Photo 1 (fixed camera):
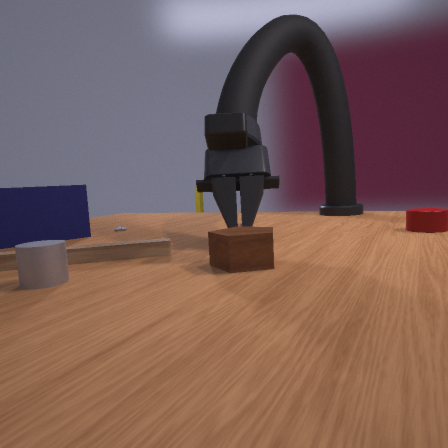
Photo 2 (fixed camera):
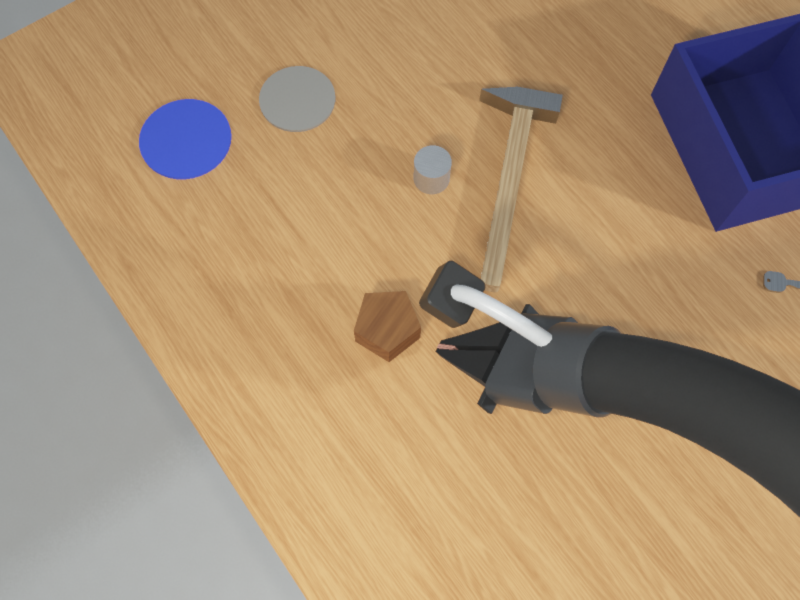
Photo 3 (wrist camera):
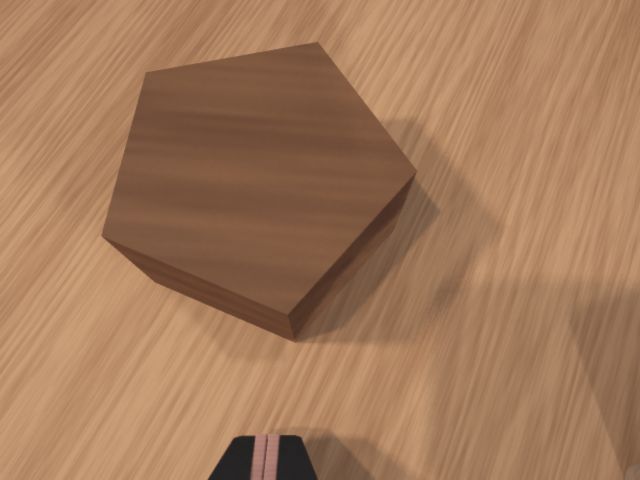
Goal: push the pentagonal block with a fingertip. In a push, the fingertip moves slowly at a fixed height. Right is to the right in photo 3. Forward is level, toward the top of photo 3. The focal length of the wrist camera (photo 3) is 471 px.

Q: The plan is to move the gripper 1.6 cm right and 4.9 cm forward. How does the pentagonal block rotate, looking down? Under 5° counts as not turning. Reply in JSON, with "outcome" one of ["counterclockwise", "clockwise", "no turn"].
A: {"outcome": "counterclockwise"}

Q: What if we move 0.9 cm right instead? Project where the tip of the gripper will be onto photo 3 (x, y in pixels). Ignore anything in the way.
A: [314, 447]

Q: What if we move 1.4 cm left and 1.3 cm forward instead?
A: [208, 380]
